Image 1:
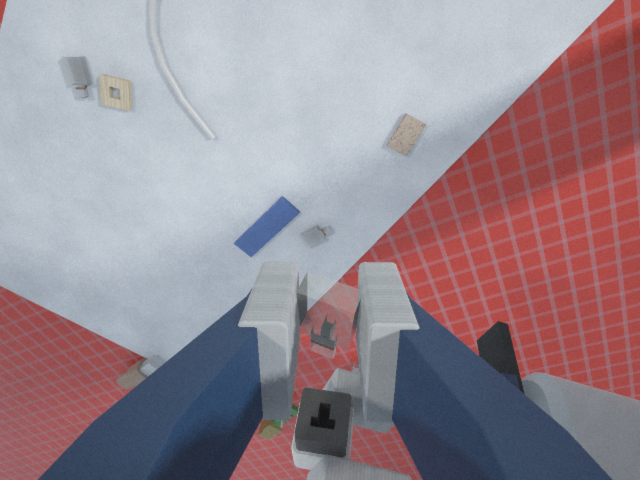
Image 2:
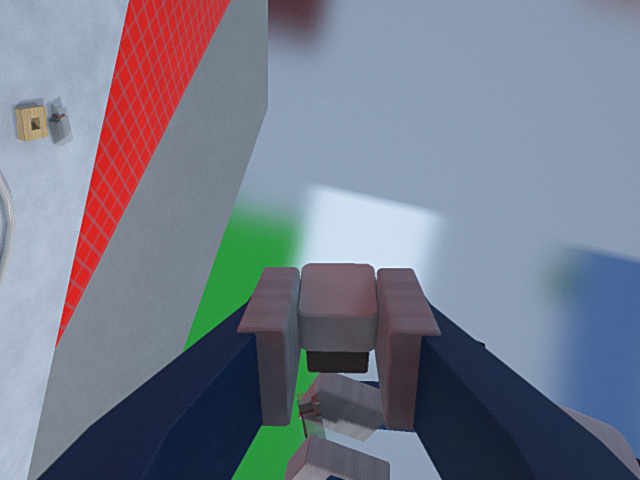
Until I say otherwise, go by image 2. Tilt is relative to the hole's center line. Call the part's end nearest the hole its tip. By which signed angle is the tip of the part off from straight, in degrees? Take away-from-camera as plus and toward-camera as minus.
+3°

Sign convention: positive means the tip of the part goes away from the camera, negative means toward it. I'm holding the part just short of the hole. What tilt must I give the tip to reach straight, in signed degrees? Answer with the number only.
-3

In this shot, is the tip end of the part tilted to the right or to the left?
It's tilted to the left.

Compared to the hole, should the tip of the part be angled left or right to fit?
Right.

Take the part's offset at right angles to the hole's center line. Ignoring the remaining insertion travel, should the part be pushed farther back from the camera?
No.

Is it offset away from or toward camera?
Away

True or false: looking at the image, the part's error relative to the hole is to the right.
False

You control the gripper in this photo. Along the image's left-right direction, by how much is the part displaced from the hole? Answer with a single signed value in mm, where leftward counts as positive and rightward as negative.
+10.1 mm

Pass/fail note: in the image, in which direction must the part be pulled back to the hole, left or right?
Right
